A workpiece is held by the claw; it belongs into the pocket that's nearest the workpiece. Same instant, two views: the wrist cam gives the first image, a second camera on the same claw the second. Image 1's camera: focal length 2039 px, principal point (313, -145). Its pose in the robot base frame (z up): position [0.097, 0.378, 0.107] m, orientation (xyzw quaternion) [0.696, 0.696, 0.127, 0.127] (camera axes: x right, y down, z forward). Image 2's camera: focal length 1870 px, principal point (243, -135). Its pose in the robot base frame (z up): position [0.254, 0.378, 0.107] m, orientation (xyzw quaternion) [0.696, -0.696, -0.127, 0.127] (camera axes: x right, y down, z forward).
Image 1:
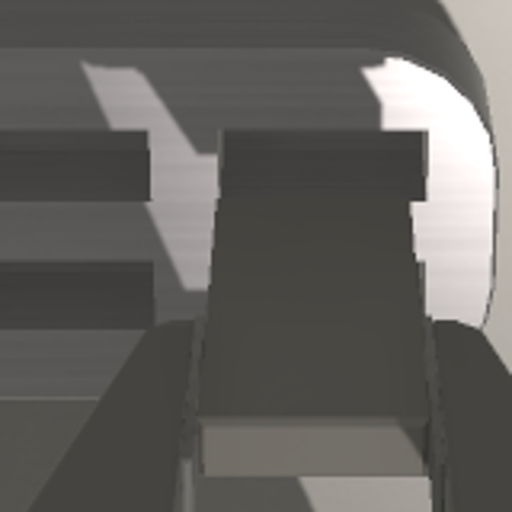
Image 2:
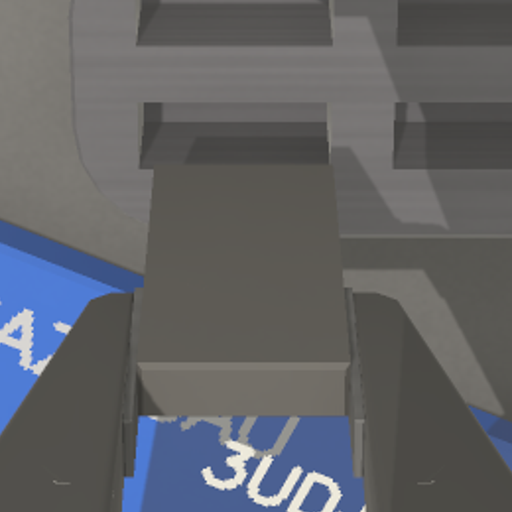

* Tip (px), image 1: (313, 222)
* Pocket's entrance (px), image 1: (323, 166)
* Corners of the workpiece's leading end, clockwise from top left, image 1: (216, 196), (410, 196), (409, 247), (217, 247)
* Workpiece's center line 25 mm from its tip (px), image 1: (313, 427)
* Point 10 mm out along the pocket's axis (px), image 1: (323, 233)
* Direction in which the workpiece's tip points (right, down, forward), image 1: [0.00, -0.35, 0.94]
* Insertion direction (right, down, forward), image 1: [0.00, -0.35, 0.94]
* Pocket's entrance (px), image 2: (234, 136)
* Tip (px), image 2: (243, 185)
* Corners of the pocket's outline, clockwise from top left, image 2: (137, 102), (332, 102), (330, 169), (138, 169)
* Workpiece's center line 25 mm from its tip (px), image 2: (243, 372)
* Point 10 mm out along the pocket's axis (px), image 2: (234, 197)
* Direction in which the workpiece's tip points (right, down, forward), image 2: [0.00, -0.35, 0.94]
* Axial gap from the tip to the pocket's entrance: 0.0083 m
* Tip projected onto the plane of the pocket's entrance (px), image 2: (243, 135)
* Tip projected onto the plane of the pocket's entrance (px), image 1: (313, 167)

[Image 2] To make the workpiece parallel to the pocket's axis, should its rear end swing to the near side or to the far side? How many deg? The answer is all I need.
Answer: 0°

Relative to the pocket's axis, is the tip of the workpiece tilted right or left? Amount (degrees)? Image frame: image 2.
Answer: 0°

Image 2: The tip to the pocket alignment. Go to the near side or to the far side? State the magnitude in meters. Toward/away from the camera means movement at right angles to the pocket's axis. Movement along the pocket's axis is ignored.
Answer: Far side, 0.0001 m

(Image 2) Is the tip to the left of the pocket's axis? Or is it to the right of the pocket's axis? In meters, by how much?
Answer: Right, 0.0008 m
